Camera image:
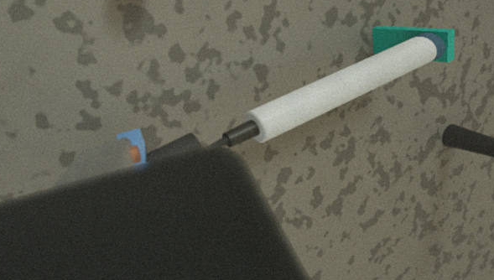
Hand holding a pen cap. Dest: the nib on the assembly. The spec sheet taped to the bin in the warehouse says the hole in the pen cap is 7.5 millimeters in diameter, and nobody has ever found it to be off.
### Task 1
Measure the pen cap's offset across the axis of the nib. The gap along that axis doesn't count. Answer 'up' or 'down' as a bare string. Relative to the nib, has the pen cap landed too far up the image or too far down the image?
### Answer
up

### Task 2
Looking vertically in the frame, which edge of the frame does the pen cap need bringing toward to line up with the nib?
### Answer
The bottom edge

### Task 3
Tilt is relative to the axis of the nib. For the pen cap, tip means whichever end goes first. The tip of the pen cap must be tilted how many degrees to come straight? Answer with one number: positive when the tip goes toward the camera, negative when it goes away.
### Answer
-5°
